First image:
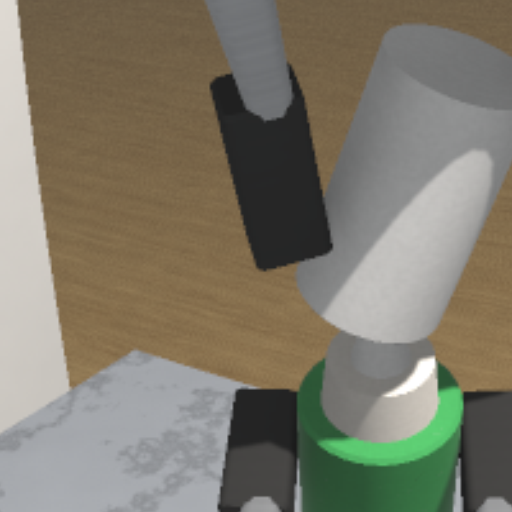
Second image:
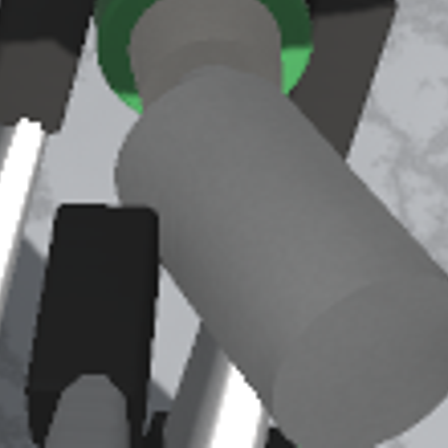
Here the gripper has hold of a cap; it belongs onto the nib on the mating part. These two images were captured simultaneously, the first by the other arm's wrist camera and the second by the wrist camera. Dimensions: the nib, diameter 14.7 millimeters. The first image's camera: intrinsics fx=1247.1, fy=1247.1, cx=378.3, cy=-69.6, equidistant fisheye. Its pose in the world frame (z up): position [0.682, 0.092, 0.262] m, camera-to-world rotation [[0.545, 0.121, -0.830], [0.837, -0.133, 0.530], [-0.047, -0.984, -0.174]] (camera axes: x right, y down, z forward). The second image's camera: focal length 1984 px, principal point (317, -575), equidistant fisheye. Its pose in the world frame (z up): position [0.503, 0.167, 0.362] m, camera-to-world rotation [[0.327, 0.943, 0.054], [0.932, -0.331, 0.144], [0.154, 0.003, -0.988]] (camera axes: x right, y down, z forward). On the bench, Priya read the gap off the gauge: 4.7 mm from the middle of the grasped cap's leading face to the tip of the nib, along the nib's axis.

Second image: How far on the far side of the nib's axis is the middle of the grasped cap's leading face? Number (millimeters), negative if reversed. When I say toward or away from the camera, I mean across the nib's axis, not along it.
-1.1
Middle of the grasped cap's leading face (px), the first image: (368, 295)
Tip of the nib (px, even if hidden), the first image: (381, 326)
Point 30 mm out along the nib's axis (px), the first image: (386, 124)
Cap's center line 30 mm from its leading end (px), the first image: (457, 77)
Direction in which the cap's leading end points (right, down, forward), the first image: [-0.32, 0.89, 0.31]
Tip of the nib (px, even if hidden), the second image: (217, 130)
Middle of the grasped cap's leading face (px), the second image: (206, 155)
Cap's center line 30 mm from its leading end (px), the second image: (367, 355)
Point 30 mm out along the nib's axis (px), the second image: (253, 358)
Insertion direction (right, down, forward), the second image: [-0.13, -0.30, 0.94]
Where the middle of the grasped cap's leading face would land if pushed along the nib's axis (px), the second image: (201, 122)
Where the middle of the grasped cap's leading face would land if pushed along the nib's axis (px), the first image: (367, 323)

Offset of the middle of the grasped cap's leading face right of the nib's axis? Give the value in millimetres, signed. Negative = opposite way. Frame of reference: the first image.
-1.6
